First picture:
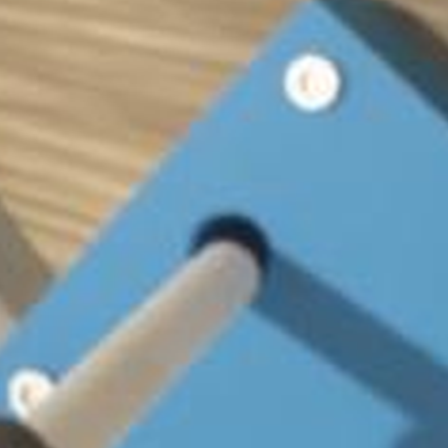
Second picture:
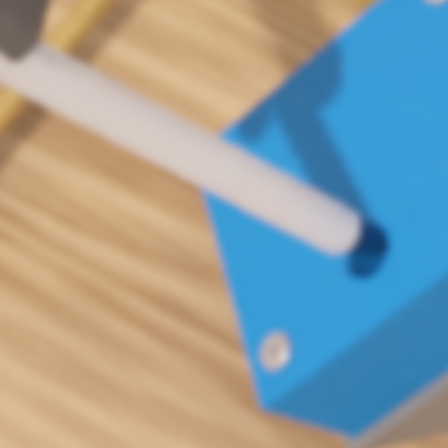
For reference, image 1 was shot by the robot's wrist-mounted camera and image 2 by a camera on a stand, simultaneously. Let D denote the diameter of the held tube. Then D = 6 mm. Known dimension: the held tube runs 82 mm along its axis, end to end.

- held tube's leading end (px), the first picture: (226,275)
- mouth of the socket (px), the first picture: (230,254)
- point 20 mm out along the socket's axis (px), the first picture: (173,300)
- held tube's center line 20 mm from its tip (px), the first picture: (158,342)
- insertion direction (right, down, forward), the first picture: [0.16, -0.27, 0.95]
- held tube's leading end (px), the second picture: (340,231)
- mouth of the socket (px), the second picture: (364,249)
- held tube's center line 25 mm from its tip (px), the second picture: (206,160)
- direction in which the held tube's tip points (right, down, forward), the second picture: [0.61, 0.28, 0.74]
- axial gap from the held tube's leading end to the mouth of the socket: 4 mm
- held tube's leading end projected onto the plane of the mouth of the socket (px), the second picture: (364,241)
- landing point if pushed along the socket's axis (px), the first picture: (237,266)
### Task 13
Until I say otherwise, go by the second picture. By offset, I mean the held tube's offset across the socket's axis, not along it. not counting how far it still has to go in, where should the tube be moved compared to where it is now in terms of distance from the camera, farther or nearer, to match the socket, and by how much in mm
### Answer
nearer, 1 mm
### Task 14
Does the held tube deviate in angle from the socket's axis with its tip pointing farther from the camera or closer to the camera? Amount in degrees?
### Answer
2° farther
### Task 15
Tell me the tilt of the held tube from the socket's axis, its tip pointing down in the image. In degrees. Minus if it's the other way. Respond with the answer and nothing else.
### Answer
+4
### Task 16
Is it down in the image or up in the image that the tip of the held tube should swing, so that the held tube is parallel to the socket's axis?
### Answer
up
